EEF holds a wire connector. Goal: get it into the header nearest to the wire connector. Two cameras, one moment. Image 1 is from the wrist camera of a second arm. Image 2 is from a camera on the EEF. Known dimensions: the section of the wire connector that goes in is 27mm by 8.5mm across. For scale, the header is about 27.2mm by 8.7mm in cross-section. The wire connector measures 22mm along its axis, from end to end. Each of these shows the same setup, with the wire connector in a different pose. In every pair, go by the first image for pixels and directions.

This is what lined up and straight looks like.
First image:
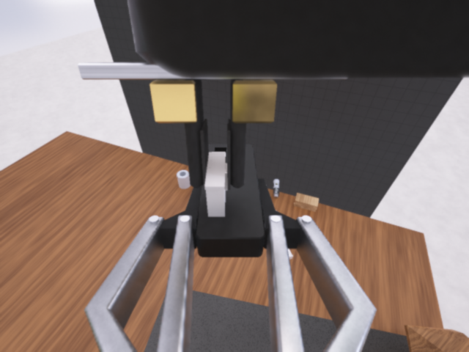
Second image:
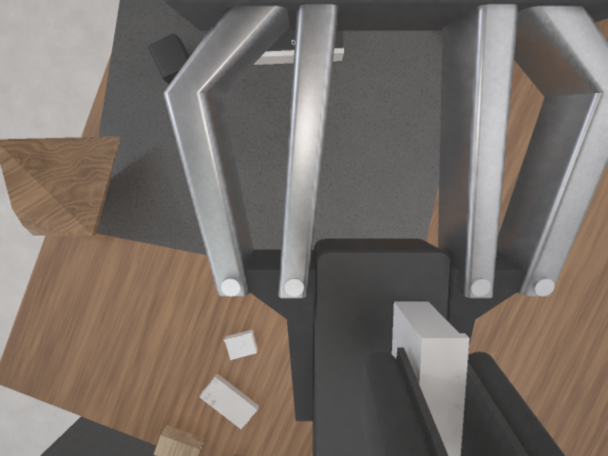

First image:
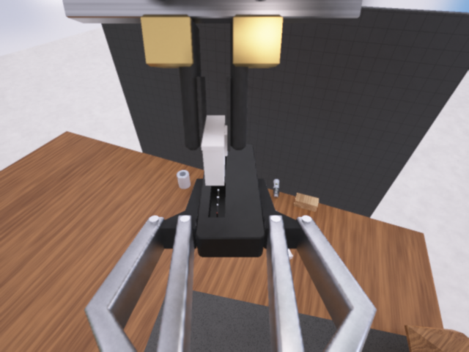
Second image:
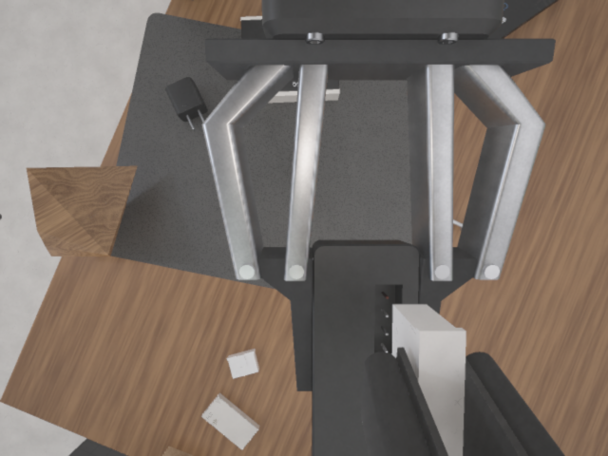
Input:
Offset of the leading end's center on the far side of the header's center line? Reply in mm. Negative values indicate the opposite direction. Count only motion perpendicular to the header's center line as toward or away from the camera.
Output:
0.0
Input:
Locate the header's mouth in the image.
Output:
(217, 198)
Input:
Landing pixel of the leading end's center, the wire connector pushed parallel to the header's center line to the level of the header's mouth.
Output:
(217, 198)
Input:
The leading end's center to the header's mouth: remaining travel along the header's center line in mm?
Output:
21.5 mm

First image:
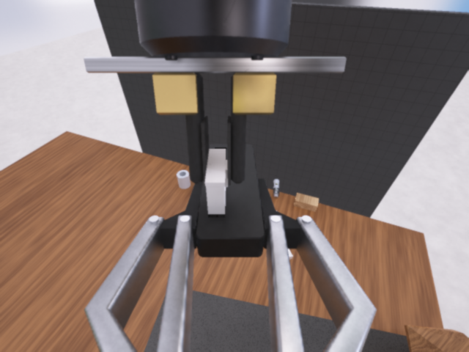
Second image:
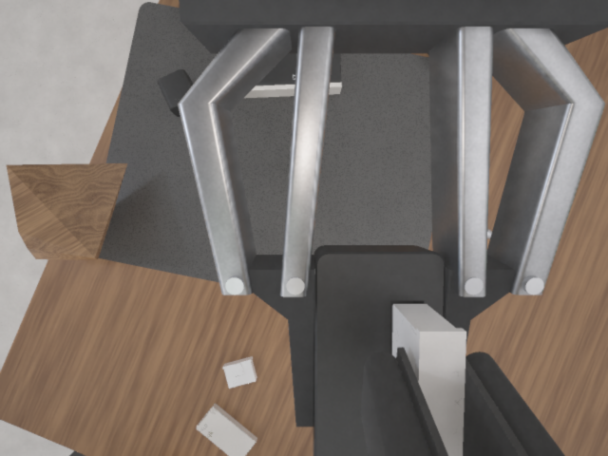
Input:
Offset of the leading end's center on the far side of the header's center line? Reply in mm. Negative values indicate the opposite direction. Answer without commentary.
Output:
0.0
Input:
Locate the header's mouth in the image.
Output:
(217, 198)
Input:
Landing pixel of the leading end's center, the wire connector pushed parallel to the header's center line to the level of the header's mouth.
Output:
(217, 198)
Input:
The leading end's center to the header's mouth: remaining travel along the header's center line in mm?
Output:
2.1 mm

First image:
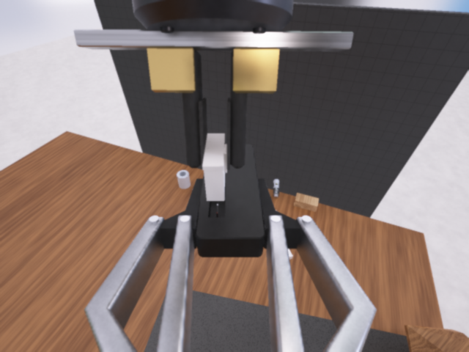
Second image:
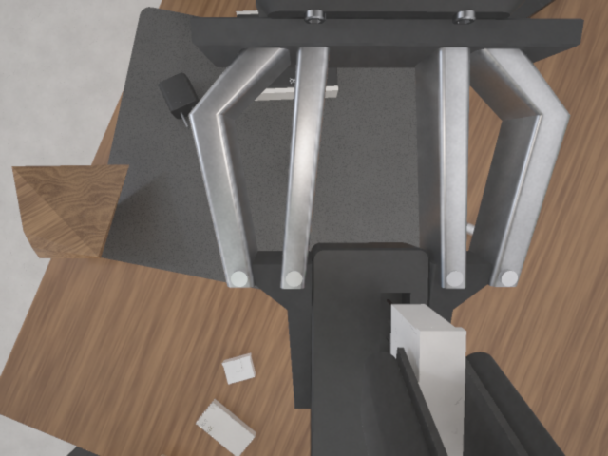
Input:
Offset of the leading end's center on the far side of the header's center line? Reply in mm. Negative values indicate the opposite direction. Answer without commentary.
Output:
0.0
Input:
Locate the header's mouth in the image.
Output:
(217, 198)
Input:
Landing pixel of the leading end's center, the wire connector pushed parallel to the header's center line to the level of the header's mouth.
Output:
(217, 198)
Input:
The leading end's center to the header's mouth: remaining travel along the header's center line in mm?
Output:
11.5 mm
